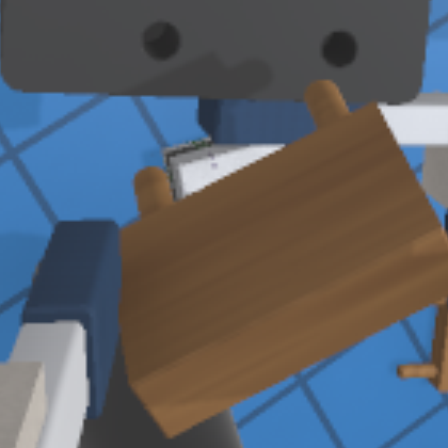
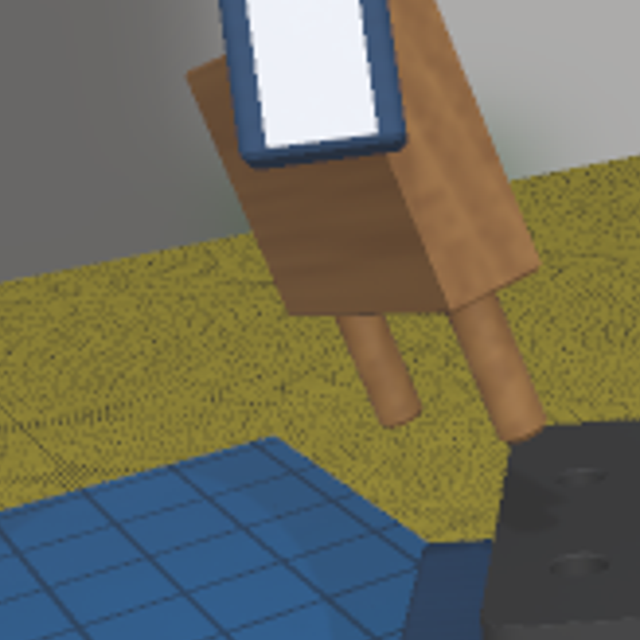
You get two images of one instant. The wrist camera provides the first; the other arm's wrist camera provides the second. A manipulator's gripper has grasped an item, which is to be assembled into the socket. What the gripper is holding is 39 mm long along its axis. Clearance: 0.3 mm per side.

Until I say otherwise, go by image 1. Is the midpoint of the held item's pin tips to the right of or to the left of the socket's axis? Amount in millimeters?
Left, 4 mm
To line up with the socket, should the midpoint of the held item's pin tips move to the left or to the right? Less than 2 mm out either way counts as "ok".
Right
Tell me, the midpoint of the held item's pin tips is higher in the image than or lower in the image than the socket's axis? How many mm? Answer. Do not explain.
Lower, 10 mm
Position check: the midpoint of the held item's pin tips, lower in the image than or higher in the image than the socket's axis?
Lower
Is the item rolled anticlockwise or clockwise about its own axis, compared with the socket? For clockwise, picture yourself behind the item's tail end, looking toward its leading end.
Anticlockwise
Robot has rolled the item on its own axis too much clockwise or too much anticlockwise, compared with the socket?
anticlockwise
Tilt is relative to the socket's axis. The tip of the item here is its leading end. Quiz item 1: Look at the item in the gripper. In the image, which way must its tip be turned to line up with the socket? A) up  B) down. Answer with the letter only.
B
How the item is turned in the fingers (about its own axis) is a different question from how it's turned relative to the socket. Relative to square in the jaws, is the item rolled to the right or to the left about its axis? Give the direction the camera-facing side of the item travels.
Left
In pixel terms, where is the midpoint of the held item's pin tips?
(234, 135)
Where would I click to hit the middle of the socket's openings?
(251, 45)
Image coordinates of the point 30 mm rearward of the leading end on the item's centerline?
(284, 280)
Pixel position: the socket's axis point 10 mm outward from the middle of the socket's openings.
(266, 60)
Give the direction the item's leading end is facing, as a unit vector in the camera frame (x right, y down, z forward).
[-0.22, -0.43, 0.88]
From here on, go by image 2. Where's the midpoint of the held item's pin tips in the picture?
(460, 427)
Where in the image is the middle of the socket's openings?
(579, 517)
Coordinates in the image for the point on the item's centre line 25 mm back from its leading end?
(355, 176)
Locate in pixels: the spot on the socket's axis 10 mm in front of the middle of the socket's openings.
(571, 410)
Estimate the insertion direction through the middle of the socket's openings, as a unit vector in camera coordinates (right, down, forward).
[0.06, 0.99, 0.15]
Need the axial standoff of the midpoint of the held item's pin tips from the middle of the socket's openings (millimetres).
8 mm
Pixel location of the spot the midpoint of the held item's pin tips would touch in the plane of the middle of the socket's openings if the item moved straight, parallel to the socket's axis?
(467, 514)
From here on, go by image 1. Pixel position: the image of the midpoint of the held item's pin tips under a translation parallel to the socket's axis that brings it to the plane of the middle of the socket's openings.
(223, 119)
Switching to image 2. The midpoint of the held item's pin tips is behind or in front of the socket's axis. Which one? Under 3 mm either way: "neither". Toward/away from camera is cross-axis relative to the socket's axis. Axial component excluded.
Behind
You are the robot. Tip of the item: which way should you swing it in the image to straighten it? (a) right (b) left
b
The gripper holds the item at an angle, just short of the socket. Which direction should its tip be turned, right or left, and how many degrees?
Left, 17 degrees
